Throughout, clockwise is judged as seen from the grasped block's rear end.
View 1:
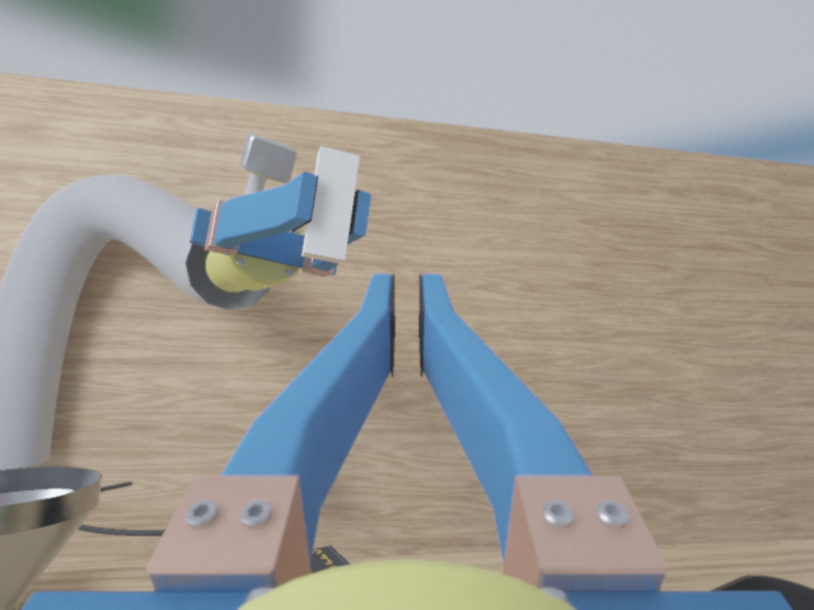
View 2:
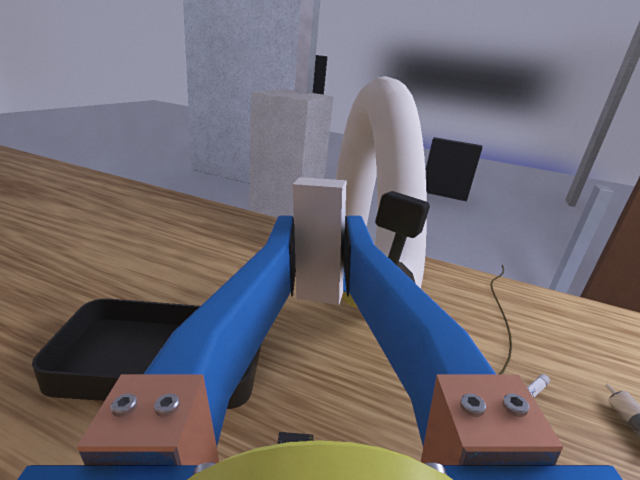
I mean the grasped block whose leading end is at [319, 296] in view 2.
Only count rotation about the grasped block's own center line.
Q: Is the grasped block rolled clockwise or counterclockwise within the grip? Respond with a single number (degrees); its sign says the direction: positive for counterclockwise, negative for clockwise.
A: -13

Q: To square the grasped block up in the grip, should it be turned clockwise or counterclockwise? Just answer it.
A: Counterclockwise
